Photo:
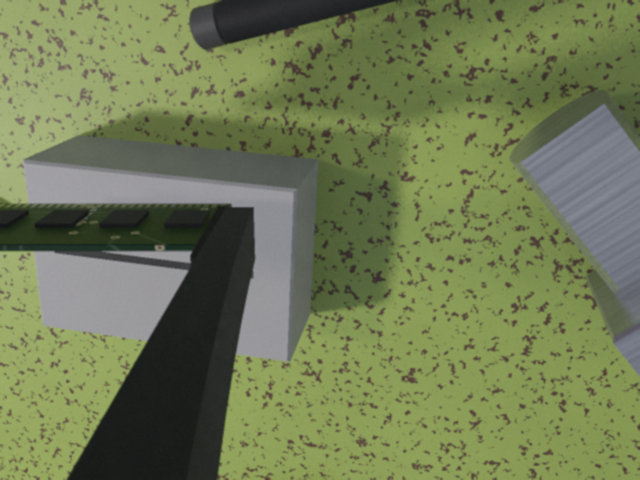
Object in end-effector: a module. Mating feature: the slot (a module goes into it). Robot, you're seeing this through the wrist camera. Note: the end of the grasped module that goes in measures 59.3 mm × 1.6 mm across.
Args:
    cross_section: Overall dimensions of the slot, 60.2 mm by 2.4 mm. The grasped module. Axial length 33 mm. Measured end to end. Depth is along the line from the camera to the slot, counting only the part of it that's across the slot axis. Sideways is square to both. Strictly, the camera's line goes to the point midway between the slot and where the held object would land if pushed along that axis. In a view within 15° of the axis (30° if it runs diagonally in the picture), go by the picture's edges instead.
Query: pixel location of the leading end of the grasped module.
(112, 206)
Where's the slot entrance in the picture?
(151, 261)
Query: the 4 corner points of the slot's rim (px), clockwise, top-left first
(54, 245), (252, 270), (252, 278), (55, 253)
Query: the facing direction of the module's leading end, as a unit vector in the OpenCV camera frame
[0.00, -0.30, 0.95]
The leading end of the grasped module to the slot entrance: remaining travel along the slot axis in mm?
19 mm
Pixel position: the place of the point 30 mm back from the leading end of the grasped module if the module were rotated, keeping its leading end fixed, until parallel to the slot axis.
(44, 253)
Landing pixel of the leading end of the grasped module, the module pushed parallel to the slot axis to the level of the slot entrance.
(143, 184)
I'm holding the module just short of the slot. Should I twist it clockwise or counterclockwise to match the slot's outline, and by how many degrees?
Clockwise, 3 degrees.
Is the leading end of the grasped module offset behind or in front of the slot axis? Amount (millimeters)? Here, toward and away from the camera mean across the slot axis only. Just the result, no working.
In front, 15 mm
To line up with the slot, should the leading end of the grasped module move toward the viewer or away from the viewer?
Away
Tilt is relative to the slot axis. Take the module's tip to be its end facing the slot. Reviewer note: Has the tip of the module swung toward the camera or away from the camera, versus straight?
The tip has swung 11° away from the camera.
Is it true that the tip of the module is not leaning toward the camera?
Yes
